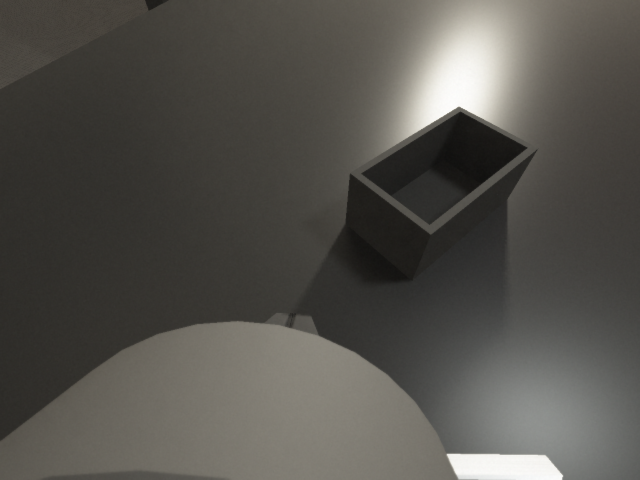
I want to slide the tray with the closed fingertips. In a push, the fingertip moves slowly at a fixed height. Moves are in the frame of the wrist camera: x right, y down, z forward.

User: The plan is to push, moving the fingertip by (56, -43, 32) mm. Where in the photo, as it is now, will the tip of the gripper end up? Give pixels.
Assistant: (395, 230)

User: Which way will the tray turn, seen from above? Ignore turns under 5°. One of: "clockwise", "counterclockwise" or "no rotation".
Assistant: no rotation

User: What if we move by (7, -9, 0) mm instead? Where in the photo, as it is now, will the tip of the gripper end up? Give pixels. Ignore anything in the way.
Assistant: (307, 297)

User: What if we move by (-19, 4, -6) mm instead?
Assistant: (250, 328)

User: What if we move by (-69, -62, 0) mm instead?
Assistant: (149, 189)
